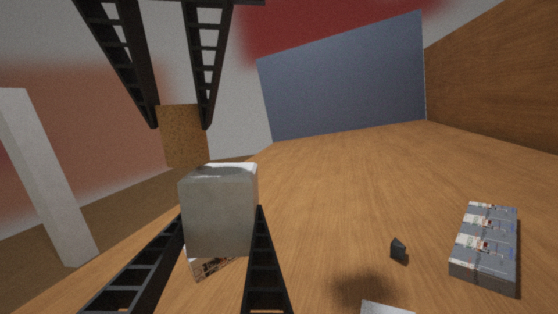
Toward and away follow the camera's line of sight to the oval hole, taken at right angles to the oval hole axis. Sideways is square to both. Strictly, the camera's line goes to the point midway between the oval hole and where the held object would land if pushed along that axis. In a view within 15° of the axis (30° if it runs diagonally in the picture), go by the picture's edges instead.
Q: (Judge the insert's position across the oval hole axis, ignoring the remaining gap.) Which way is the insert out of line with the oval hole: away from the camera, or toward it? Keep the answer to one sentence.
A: It is out of line away from the camera.

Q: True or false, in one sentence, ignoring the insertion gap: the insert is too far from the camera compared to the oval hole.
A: True, it is too far from the camera.

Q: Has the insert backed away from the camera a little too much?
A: Yes

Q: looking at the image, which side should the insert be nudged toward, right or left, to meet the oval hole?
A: right

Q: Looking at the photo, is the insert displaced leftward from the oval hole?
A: Yes

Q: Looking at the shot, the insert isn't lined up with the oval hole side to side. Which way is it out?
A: Left

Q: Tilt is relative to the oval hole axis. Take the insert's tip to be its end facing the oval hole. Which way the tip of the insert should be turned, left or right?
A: It should be turned to the left.

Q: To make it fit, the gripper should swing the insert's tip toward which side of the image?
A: Left

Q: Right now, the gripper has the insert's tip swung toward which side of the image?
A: Right
